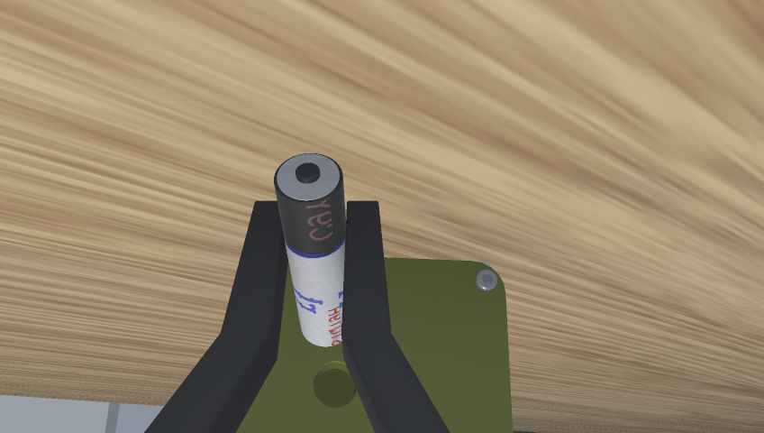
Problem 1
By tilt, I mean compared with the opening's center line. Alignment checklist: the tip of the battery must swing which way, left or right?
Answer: left
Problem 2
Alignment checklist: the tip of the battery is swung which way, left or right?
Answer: right
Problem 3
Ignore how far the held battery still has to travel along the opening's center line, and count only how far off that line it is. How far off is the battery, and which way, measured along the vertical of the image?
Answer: 7.2 mm toward the top
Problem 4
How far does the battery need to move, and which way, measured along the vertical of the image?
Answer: 7.2 mm toward the bottom
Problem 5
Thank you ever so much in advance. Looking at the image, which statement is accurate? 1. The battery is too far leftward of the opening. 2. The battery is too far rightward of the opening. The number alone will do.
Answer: 1
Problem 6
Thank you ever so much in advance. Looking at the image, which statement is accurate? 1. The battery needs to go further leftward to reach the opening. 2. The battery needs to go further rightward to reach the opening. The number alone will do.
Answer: 2
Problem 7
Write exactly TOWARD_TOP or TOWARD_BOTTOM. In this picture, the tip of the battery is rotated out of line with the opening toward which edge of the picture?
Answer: TOWARD_BOTTOM
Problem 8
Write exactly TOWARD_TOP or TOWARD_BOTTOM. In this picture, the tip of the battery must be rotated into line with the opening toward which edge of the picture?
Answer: TOWARD_TOP
